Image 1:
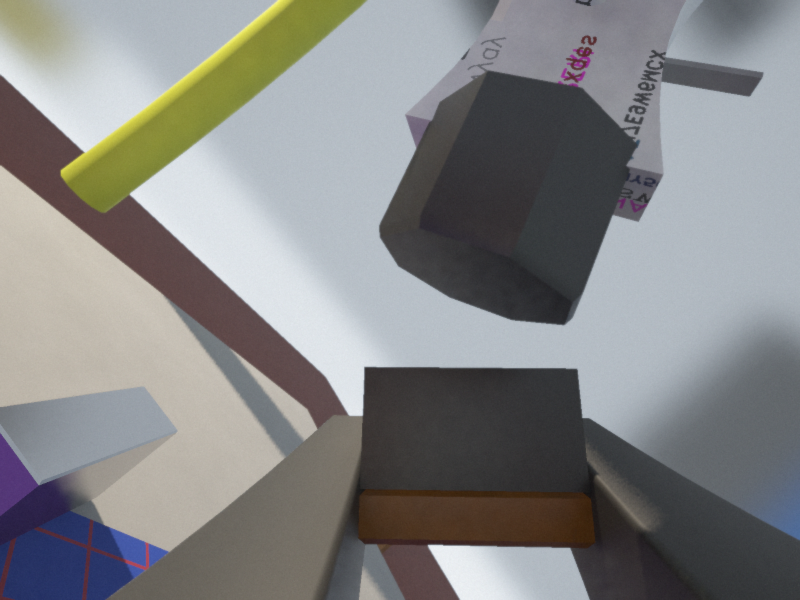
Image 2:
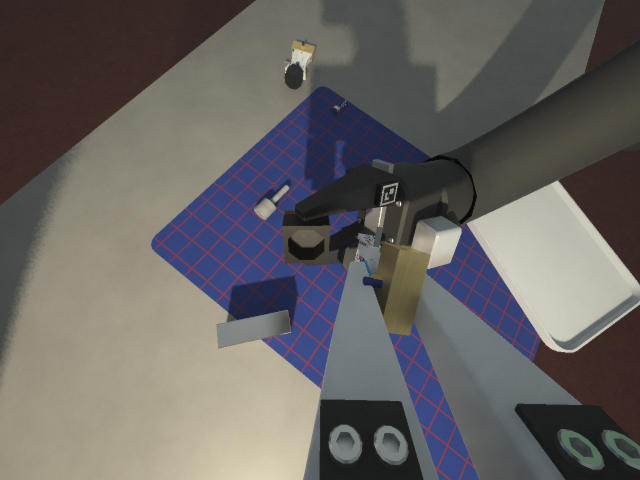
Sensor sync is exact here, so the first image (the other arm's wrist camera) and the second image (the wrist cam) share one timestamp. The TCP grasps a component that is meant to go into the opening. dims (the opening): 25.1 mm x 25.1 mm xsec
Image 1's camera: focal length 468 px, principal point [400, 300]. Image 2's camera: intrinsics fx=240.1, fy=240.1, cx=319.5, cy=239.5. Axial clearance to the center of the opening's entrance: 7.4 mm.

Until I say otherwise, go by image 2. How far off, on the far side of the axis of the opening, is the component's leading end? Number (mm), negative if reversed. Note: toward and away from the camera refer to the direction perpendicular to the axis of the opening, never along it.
5.8

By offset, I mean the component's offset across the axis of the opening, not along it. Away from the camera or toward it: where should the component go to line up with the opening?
Toward it

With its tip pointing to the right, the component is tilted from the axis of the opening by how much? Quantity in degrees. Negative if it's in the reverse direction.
-8

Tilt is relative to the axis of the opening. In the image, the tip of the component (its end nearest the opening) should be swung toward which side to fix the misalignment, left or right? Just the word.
right

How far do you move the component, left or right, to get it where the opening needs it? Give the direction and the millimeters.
32.4 mm left

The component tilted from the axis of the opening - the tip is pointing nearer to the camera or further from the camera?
Further

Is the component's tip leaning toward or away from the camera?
It's leaning away from the camera.

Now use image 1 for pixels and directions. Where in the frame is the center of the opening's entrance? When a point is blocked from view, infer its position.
[459, 381]

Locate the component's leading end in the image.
[472, 281]

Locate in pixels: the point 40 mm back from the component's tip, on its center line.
[586, 17]

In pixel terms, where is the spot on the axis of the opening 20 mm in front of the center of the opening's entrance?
[457, 277]

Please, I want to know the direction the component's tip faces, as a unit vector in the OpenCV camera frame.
[-0.41, 0.89, -0.19]

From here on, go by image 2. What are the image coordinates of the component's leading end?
[355, 253]

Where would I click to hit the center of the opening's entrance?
[306, 245]

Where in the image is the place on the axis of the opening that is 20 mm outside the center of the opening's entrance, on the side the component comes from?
[305, 263]

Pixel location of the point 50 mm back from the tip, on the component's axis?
[382, 275]

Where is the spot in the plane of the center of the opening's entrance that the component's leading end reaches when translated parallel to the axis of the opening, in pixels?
[353, 247]

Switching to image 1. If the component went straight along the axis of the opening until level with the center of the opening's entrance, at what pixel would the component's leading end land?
[475, 342]

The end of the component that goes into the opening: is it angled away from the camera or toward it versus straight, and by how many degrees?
Away from the camera, 2°

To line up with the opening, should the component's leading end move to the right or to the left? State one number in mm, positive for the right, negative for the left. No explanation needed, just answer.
-2.3

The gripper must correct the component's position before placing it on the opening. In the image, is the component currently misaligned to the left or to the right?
To the right
